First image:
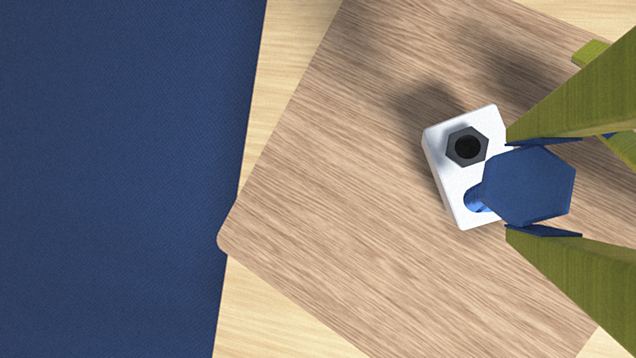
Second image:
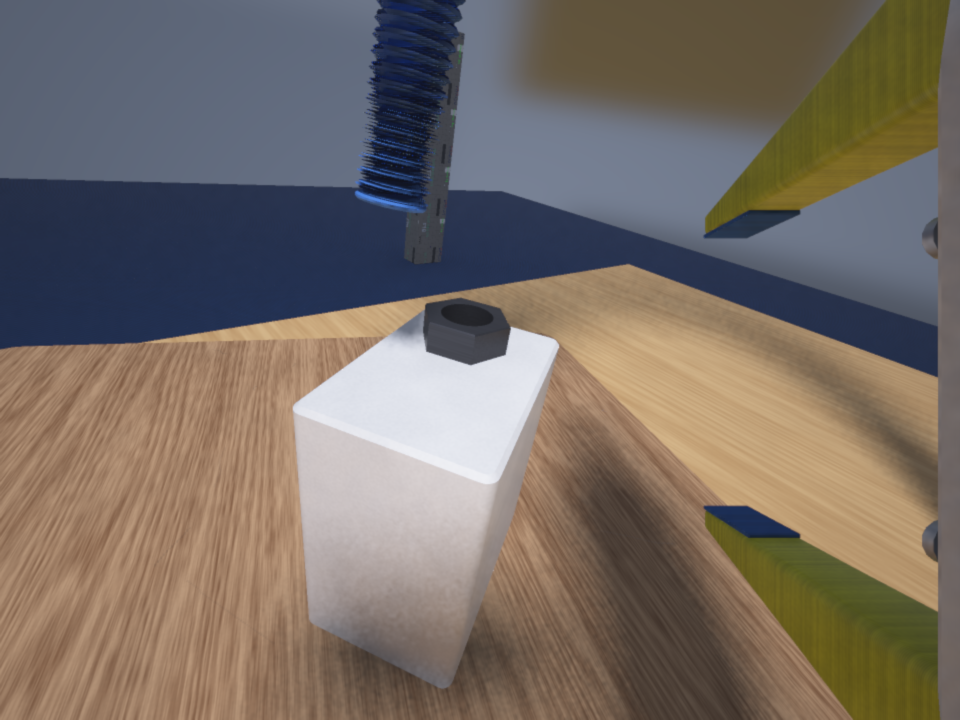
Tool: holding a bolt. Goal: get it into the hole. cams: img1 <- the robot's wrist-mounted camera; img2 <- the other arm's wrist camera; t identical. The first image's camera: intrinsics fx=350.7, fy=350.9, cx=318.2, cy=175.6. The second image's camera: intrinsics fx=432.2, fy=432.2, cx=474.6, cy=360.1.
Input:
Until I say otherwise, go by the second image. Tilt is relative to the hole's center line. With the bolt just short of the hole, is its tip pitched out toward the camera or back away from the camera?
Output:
Out toward the camera

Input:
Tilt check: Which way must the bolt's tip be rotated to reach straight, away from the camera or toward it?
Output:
The tip must be rotated 4° away from the camera.

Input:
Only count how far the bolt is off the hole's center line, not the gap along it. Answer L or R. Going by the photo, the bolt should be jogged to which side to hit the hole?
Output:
R

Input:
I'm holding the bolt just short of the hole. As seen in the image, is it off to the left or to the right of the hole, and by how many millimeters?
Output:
To the left, 22.2 mm

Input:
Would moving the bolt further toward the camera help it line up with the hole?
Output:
No

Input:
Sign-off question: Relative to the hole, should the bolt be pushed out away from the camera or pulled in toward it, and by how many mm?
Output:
Out away from the camera, 24.7 mm

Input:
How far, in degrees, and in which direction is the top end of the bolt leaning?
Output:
5° to the right

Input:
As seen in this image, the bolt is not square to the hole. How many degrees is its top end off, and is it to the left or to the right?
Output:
5 degrees, to the right
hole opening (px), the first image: (467, 146)
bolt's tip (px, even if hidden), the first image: (476, 199)
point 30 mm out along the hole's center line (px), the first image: (474, 142)
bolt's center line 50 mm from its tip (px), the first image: (498, 193)
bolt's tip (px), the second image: (391, 204)
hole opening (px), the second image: (467, 314)
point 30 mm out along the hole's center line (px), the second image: (481, 215)
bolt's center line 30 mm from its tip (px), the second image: (415, 41)
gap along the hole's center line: 34.4 mm
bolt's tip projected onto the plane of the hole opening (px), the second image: (384, 343)
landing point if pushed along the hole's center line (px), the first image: (468, 196)
